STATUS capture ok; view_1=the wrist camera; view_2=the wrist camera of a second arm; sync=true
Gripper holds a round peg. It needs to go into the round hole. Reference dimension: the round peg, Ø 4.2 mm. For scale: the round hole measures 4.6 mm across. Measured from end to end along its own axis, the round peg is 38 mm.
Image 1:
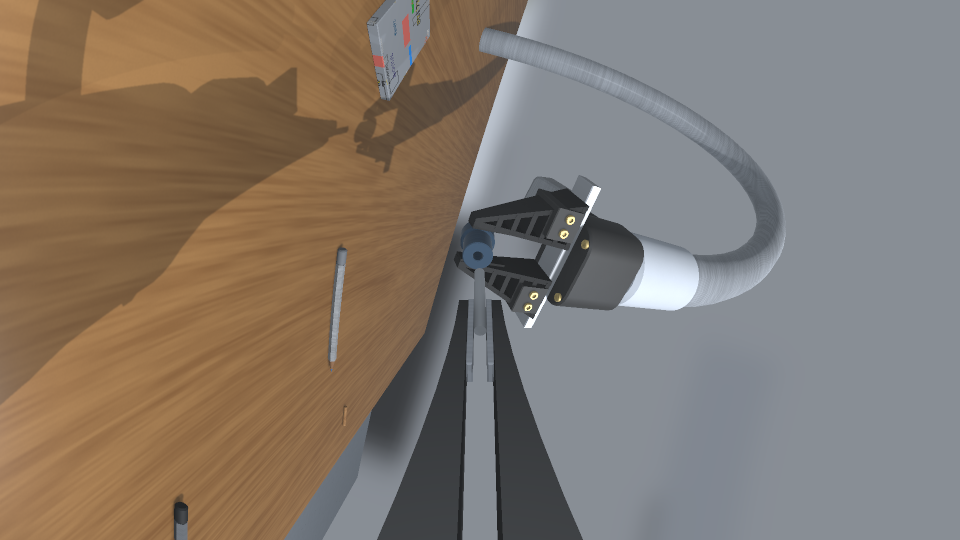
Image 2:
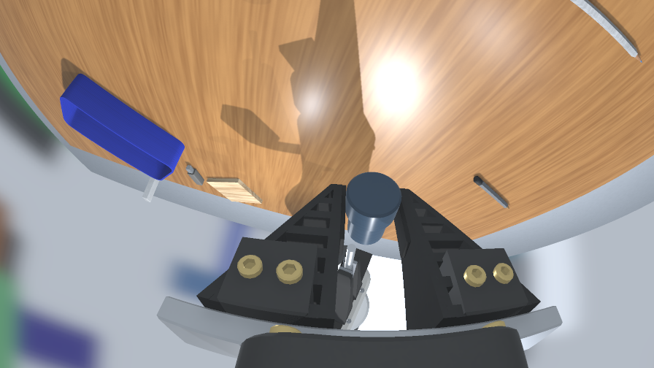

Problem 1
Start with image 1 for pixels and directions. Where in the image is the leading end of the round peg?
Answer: [479, 272]
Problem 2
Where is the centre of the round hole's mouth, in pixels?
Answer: [477, 256]
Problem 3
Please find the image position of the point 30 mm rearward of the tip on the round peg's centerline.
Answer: [479, 316]
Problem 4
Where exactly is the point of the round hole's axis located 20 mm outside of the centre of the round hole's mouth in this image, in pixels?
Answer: [477, 278]
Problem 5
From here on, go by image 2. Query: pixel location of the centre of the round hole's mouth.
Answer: [365, 228]
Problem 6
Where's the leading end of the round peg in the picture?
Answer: [351, 248]
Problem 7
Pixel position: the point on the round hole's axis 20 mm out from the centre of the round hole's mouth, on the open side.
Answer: [360, 248]
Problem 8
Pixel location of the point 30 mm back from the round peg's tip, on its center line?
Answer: [347, 267]
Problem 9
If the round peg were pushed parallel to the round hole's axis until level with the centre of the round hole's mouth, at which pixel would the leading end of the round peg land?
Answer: [355, 226]
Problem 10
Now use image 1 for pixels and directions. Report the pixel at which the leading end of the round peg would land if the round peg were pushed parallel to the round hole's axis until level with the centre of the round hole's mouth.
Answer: [479, 248]
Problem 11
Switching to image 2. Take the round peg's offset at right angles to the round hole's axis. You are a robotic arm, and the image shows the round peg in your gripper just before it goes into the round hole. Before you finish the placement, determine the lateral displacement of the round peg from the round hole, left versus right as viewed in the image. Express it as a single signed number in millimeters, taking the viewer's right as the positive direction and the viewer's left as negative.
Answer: -4.0 mm
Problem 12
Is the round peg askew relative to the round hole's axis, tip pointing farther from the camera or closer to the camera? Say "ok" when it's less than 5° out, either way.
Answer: ok
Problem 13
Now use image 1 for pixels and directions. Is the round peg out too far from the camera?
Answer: No
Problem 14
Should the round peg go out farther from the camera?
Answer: Yes
